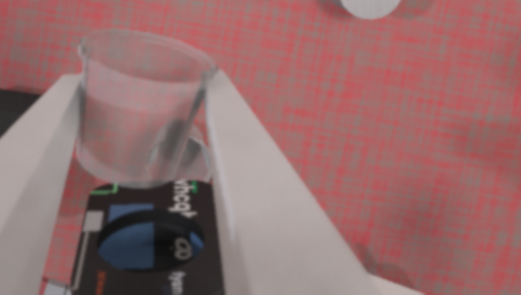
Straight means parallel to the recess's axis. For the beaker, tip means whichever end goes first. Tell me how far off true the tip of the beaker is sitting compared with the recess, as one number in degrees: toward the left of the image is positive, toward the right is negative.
13°
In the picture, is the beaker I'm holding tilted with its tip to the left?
Yes
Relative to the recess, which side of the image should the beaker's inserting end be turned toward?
Right
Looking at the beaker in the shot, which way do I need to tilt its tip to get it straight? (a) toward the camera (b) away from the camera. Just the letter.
a
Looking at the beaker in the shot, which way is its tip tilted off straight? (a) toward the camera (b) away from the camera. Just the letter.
b
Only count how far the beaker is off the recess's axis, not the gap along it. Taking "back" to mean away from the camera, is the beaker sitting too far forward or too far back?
too far forward
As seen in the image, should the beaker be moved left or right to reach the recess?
Right
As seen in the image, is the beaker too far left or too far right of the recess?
Too far left
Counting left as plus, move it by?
-5.7 mm
